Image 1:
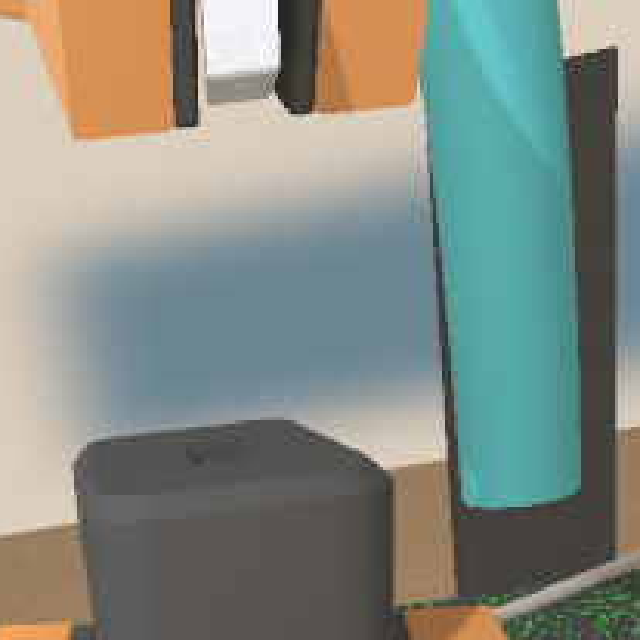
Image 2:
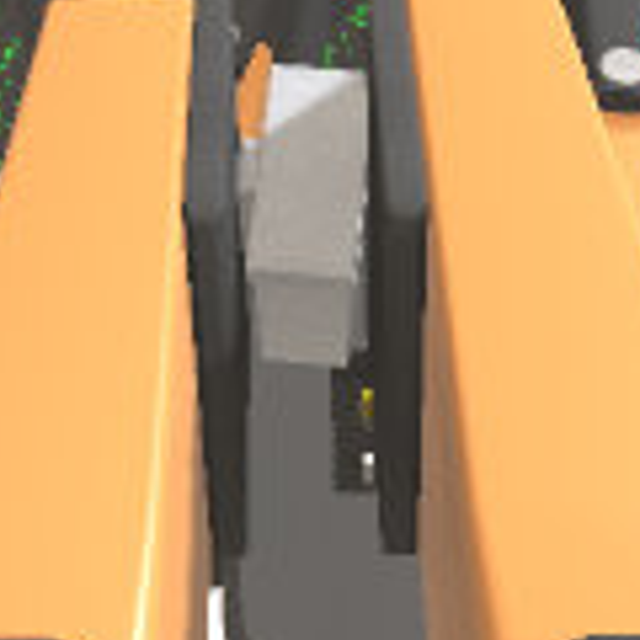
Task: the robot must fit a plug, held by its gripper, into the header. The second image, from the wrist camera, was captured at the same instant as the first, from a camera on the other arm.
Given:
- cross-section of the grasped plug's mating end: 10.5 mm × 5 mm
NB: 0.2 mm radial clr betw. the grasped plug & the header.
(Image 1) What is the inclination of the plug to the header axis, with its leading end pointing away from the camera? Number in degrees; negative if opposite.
0
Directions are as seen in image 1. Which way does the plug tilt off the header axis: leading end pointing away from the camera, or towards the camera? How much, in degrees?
0 degrees
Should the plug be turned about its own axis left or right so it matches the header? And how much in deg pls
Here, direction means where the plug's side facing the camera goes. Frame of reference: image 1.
Right, 8 degrees
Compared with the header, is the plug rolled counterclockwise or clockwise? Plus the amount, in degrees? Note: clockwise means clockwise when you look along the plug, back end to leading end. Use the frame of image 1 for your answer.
Clockwise, 8 degrees
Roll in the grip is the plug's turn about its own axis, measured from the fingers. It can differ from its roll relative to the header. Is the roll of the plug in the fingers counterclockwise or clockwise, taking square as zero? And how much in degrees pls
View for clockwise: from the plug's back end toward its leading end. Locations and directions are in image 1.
Clockwise, 8 degrees
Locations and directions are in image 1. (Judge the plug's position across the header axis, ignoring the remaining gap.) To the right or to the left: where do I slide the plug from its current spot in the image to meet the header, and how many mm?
To the left, 3.8 mm
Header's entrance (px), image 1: (218, 450)
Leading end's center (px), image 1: (241, 90)
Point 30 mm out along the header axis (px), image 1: (184, 21)
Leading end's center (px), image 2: (314, 282)
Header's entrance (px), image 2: (368, 419)
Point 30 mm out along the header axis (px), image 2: (379, 253)
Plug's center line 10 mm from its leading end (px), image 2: (312, 211)
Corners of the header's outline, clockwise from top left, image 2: (329, 350), (401, 349), (409, 491), (334, 492)
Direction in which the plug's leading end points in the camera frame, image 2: [0.09, 0.45, 0.89]
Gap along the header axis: 2.54 cm
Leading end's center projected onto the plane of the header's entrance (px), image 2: (316, 417)
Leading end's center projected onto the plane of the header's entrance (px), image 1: (263, 445)
